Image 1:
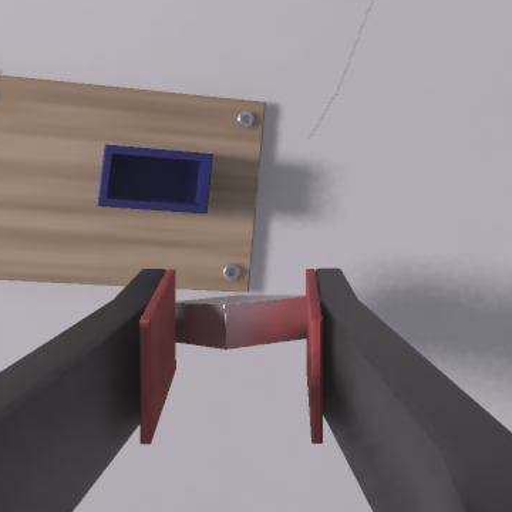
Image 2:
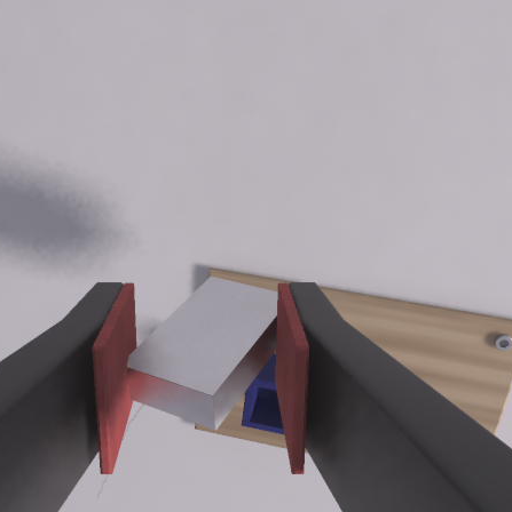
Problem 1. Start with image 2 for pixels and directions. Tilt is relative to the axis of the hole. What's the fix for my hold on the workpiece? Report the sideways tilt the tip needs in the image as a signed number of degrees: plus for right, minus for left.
-15°

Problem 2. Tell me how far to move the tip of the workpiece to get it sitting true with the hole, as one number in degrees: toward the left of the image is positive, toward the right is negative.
15°

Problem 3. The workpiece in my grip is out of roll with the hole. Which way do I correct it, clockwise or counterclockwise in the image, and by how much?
Clockwise, by 6°.

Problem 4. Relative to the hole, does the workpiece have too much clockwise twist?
No.

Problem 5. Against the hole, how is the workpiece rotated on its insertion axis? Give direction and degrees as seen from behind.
Anticlockwise 6°

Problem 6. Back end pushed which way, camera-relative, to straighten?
Toward the camera.

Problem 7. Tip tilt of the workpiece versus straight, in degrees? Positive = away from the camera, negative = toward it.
-13°

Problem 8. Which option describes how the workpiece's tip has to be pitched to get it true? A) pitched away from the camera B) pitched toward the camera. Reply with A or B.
A

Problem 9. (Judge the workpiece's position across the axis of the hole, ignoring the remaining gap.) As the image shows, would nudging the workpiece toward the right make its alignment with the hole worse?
No

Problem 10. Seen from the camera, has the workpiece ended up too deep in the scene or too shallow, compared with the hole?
Too shallow
